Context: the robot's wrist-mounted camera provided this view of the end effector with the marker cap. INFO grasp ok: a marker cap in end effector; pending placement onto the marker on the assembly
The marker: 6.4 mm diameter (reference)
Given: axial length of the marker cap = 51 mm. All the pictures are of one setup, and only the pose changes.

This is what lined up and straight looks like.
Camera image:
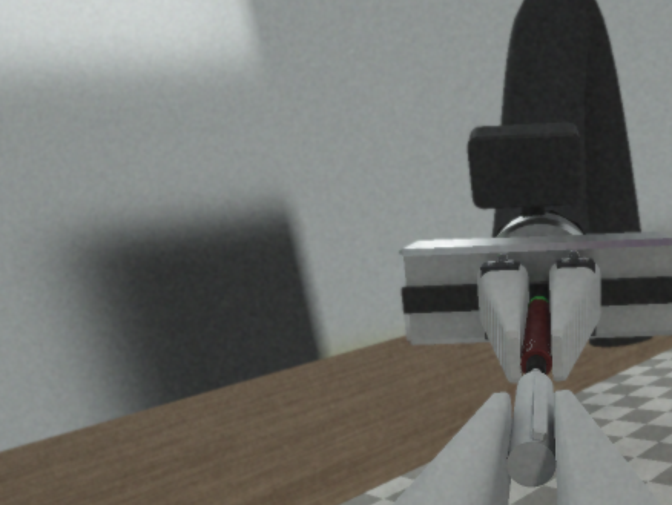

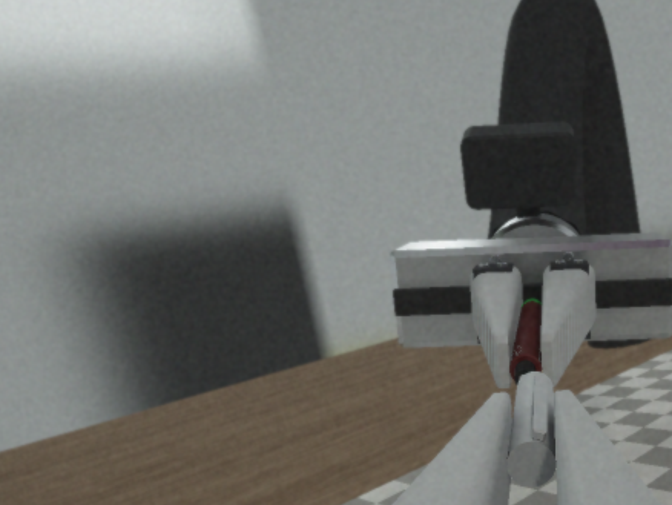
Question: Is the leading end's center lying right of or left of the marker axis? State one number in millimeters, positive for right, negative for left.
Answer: 3
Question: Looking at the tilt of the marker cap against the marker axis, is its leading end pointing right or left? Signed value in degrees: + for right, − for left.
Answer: 0
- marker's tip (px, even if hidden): (523, 386)

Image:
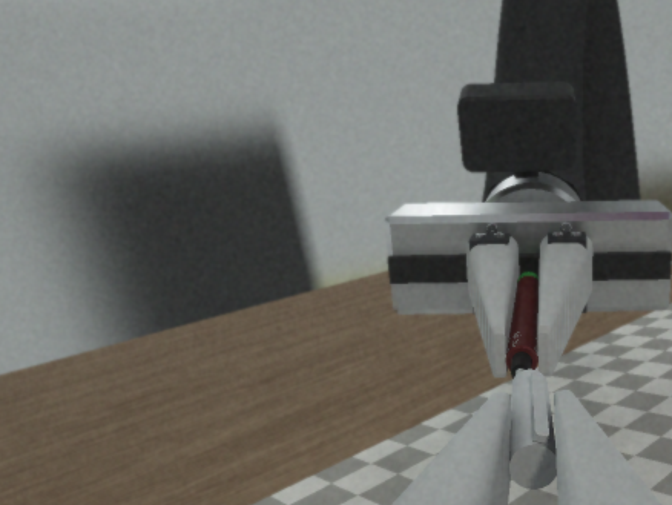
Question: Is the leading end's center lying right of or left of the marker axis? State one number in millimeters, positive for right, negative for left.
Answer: 3
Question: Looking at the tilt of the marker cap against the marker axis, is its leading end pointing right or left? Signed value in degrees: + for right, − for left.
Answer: -2
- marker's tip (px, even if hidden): (520, 382)

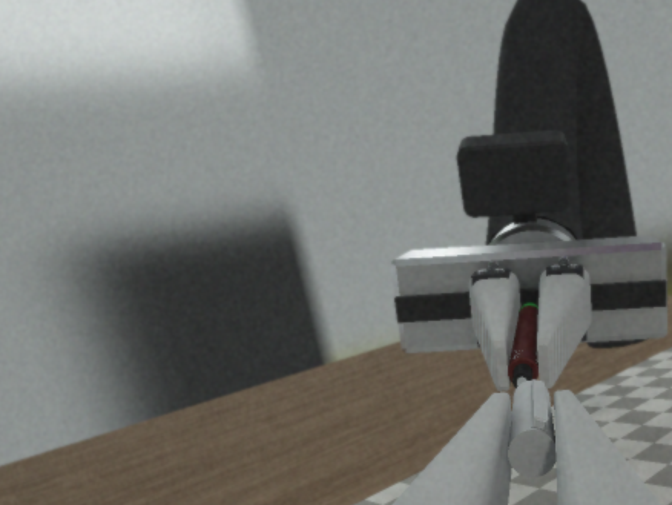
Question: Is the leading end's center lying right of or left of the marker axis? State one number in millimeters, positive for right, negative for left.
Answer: 3
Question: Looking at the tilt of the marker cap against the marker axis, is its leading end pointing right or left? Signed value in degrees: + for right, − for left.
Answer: -1
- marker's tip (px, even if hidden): (521, 388)

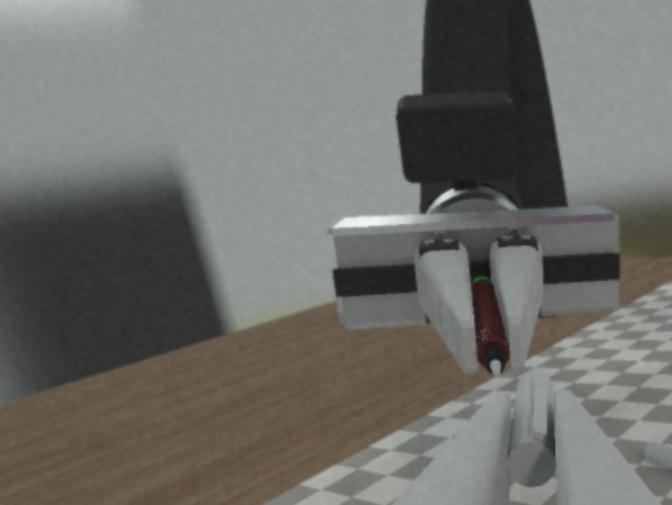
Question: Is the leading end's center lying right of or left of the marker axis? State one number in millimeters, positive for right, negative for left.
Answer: 9
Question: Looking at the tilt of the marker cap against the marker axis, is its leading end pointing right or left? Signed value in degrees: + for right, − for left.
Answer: 6
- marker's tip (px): (496, 372)

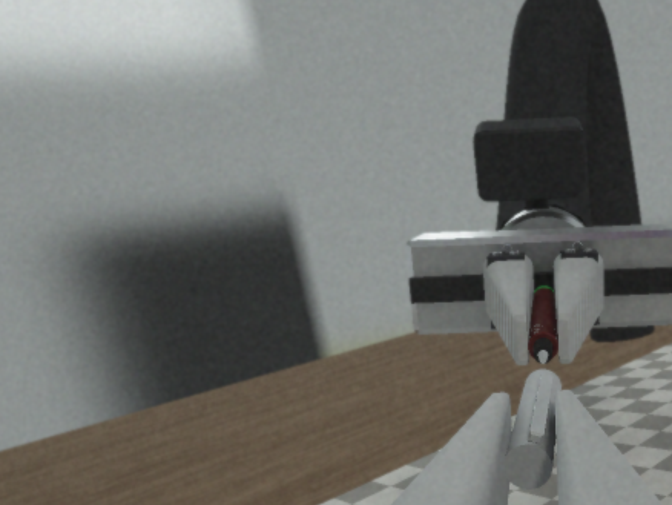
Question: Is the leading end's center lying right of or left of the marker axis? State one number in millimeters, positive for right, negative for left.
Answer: 0
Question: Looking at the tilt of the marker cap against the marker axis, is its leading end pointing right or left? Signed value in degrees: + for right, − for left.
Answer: 3
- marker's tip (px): (543, 360)
